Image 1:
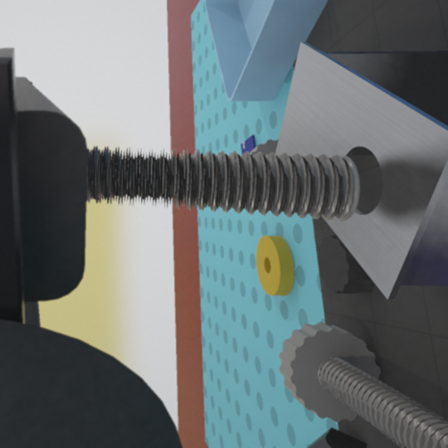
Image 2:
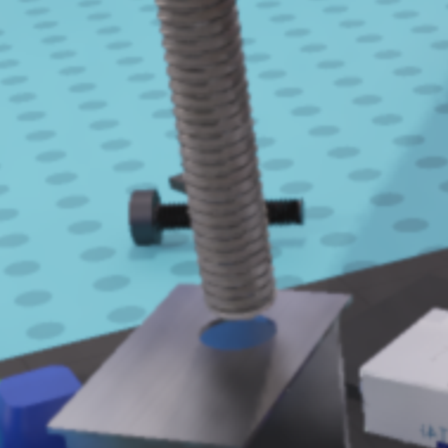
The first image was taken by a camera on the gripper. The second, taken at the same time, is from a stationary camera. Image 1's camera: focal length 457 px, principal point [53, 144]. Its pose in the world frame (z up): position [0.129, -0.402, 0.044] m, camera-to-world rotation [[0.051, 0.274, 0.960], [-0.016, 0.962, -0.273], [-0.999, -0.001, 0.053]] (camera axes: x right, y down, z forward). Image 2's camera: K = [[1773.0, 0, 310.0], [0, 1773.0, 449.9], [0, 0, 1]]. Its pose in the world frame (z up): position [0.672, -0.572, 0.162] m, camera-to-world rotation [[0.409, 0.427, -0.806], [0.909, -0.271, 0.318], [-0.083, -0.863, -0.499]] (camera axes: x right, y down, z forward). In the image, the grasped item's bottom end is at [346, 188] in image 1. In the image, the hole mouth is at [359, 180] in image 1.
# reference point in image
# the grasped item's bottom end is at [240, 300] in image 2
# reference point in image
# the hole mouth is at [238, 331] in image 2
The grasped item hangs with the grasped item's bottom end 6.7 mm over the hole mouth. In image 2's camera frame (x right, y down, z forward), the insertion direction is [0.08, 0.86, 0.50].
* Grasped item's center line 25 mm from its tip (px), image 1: [257, 183]
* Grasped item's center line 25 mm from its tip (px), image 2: [228, 219]
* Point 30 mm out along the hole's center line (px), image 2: [225, 226]
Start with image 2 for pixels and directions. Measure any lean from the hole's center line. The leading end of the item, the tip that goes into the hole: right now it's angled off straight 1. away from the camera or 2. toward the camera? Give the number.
1
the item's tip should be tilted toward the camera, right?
yes
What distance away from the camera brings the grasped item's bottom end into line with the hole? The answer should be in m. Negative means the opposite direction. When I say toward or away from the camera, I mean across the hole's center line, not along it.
-0.0047
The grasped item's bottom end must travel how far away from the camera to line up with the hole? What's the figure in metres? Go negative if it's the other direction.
-0.0047
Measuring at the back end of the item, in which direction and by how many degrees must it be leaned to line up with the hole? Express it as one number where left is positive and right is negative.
-1.7°
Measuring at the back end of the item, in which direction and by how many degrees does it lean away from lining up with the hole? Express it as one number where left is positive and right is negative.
+1.7°
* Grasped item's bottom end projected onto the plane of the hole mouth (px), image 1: [369, 188]
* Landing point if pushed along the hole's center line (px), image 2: [243, 323]
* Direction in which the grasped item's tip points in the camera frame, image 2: [0.10, 0.77, 0.63]
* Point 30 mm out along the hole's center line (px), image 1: [260, 179]
